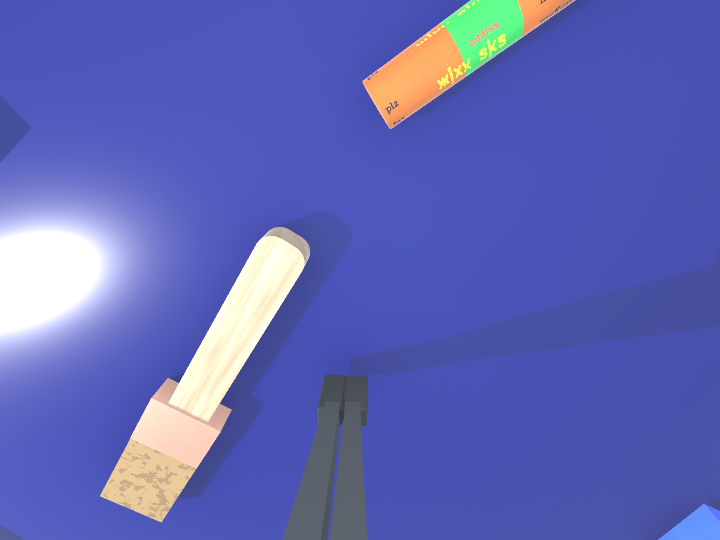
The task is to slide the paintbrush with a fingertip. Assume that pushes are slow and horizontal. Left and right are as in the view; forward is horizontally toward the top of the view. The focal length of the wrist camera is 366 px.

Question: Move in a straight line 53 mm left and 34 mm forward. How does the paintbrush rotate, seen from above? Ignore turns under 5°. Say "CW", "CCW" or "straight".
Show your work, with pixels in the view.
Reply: The push goes from (346, 382) to (206, 306).
In the view, it goes mostly left.
The center of mass is at (194, 403).
The push's line passes above the center of mass.
Pushing left, above the center of mass, turns it counterclockwise.
Answer: CCW

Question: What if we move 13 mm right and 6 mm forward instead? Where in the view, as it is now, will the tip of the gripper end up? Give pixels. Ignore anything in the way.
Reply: (378, 370)

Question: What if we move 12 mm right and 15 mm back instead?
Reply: (374, 412)
